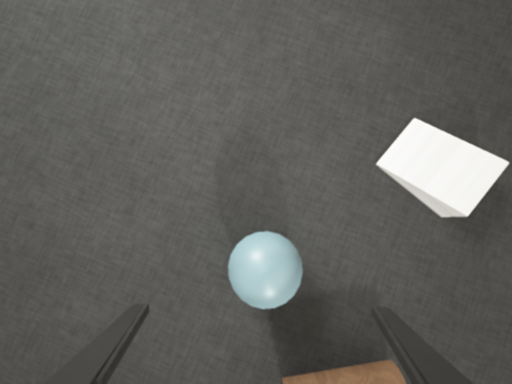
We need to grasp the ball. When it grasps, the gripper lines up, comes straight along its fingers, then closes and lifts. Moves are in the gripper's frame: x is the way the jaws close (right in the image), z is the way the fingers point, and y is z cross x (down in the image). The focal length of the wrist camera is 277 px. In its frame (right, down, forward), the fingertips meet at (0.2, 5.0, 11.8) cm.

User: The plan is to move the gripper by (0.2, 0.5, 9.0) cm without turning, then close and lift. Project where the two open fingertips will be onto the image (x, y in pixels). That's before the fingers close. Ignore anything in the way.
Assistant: (199, 236) and (326, 237)

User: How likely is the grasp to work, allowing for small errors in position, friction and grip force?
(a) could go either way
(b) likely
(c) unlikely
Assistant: c
